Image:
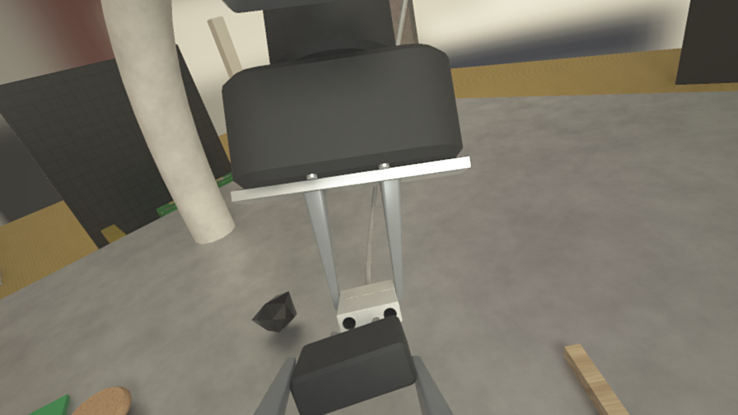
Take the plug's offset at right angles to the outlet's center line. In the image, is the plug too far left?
Yes
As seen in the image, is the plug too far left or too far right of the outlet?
Too far left
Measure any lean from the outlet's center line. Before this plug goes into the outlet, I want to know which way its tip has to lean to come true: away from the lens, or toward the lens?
Toward the lens
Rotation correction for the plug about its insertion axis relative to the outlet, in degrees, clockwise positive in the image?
+6
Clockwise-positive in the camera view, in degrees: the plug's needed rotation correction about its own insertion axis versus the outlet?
6°
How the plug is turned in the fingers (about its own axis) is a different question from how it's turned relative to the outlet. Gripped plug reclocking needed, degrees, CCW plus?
-20°
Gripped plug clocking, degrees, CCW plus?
+20°
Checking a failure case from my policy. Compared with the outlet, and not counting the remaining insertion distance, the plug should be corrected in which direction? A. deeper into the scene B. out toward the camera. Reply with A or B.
B
